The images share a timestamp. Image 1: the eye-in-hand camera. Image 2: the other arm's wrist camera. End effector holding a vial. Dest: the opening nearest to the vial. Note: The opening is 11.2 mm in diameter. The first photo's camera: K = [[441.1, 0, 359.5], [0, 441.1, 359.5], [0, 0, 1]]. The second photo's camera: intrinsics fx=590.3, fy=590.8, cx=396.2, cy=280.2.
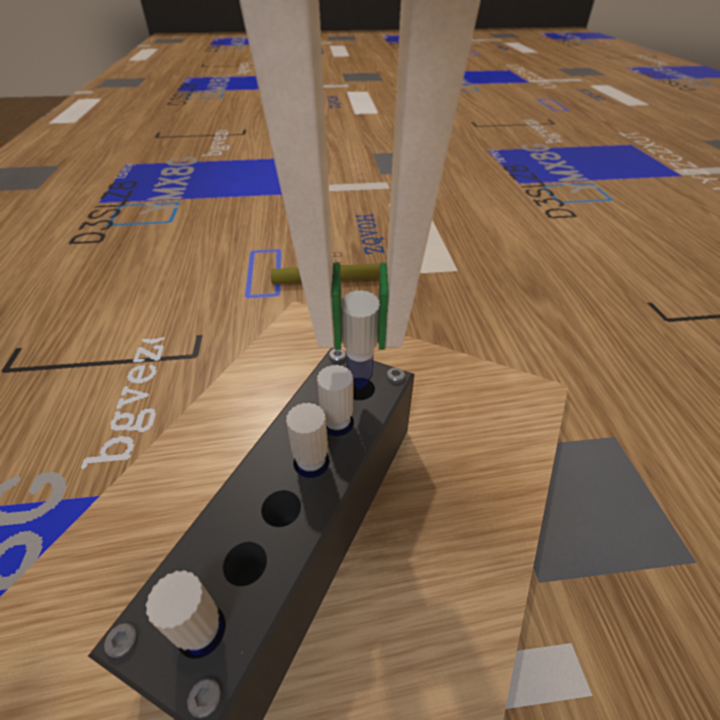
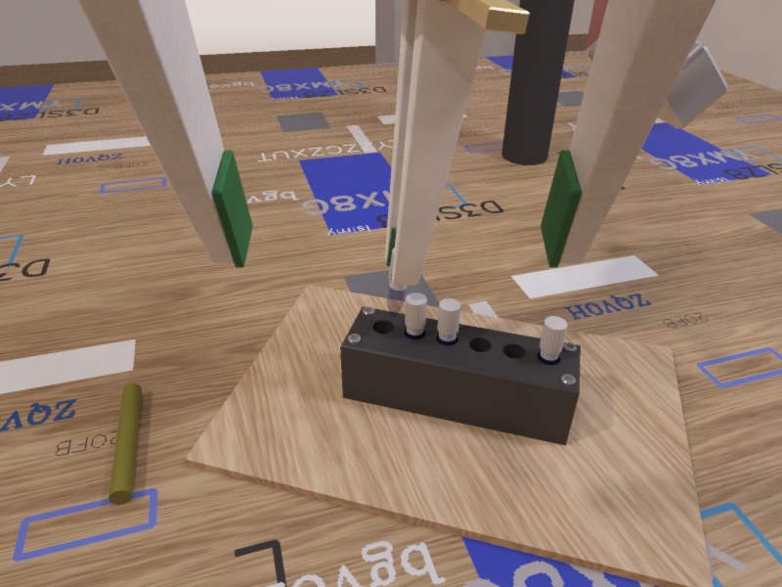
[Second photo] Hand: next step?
Tilt the vial's upper end 7° left, pivoting on its lower end. Move the vial 4.9 mm left and 1.0 mm closer to the camera. Then guide it straight in.
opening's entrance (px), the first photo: [359, 388]
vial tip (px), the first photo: [359, 386]
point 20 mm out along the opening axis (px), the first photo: [359, 346]
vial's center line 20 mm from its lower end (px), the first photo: [359, 347]
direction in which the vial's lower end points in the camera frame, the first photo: [0.00, 0.63, 0.78]
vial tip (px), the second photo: [392, 315]
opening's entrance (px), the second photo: [383, 326]
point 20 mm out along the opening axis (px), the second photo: [383, 295]
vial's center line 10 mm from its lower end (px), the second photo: [395, 299]
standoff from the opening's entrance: 6.6 mm
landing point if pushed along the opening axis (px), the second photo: [392, 325]
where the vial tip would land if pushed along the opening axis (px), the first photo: [359, 399]
